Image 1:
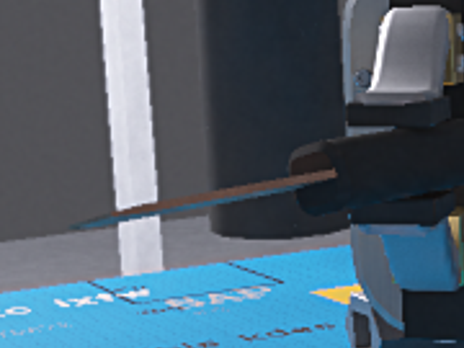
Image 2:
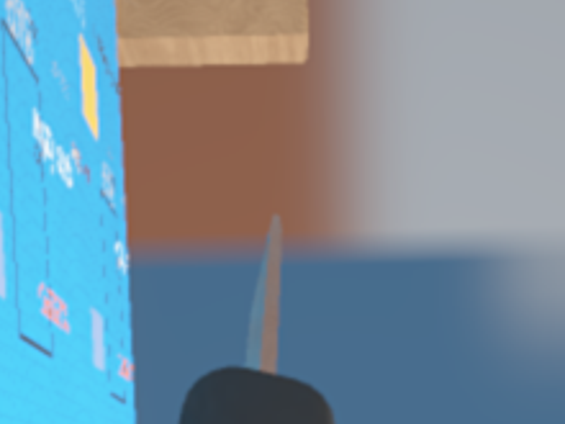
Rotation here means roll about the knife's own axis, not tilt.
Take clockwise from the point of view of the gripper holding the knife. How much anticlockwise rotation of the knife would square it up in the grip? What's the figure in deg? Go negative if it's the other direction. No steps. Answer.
15.4
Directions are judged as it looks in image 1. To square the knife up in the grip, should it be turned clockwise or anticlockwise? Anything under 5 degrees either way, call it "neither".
Clockwise
